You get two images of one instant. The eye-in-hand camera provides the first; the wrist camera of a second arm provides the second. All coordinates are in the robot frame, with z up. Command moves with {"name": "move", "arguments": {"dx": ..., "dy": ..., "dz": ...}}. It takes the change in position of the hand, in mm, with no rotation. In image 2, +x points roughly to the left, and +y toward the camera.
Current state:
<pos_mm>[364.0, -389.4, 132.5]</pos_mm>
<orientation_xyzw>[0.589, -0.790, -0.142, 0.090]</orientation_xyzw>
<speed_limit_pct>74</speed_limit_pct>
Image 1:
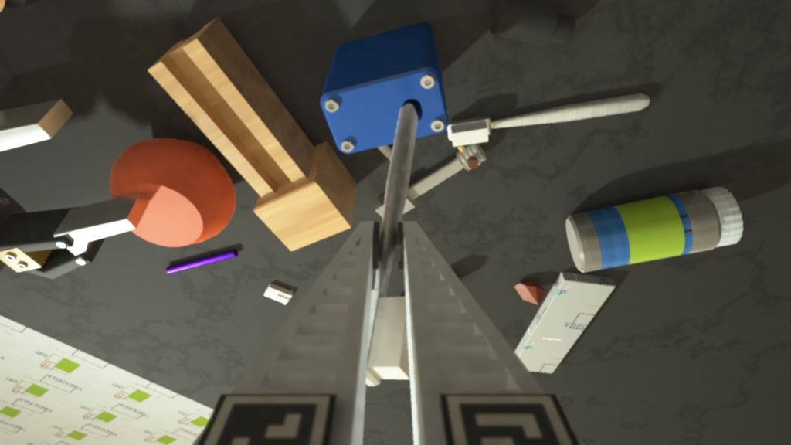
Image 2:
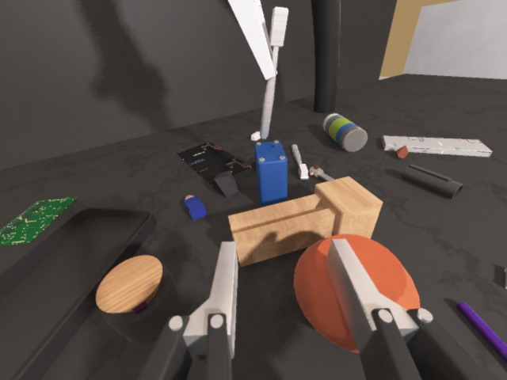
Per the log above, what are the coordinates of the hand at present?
[364.0, -389.4, 132.5]
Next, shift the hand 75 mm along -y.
{"name": "move", "arguments": {"dx": 0.0, "dy": -75.0, "dz": 0.0}}
